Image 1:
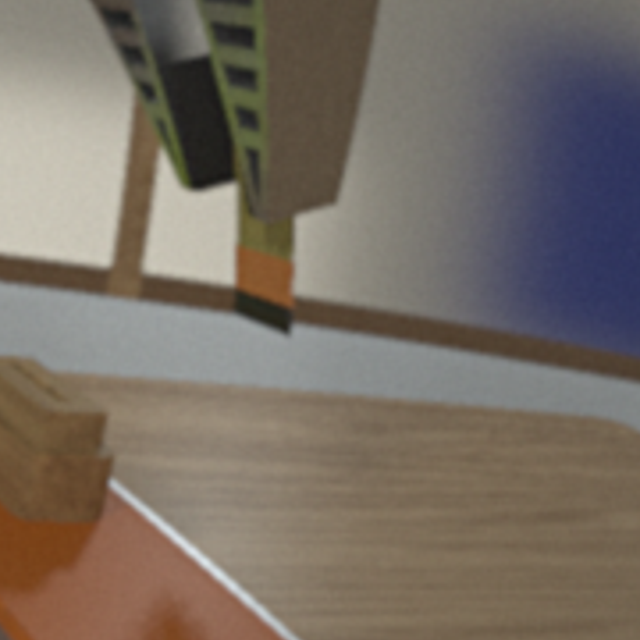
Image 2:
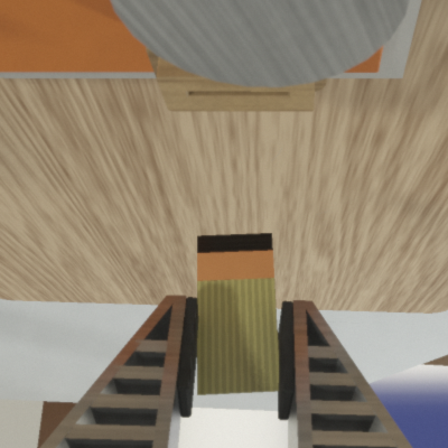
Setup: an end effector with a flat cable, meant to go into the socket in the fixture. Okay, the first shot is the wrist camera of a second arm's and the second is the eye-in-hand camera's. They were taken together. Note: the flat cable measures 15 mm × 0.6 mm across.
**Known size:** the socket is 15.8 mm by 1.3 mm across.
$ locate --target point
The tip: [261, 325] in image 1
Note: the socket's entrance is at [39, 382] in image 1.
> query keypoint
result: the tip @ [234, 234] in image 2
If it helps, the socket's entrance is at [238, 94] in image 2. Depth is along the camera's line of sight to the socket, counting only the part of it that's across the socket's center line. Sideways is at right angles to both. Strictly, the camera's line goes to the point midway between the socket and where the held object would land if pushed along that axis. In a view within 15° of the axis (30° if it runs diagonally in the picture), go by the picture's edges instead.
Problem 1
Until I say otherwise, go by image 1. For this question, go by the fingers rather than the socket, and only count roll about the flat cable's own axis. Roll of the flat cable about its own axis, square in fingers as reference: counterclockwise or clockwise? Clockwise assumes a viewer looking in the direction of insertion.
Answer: Counterclockwise
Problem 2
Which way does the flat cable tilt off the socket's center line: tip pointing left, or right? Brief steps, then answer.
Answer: Tip at [261, 325]
10 mm back along its center line: [263, 253]
If it were straight, that would be at [274, 254]
The difference has a component of 11.0 px left
At about 6.93 px/mm, that's 11.0 / 6.93 = 1.6 mm
Its rear end leans asin(1.6 / 10) = 9° that way, so its tip points right
=> Right
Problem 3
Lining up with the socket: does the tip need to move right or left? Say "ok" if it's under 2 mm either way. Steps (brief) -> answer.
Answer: Tip at [261, 325], socket at [39, 382]
Gap along the axis ≈ 10.8 mm
Pushed straight in, it lands at [246, 399]
Its miss has a component of 207.3 px right
Scale that way ≈ 7.05 px/mm
Offset = 207.3 / 7.05 = 29.4 mm
=> Left
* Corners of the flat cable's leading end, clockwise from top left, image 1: [233, 314], [236, 314], [291, 336], [288, 336]
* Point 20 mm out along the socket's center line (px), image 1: [62, 234]
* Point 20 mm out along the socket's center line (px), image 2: [232, 212]
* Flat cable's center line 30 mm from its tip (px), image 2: [238, 379]
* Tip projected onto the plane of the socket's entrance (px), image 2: [237, 186]
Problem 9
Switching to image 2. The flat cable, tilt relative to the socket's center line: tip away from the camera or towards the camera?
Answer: Away
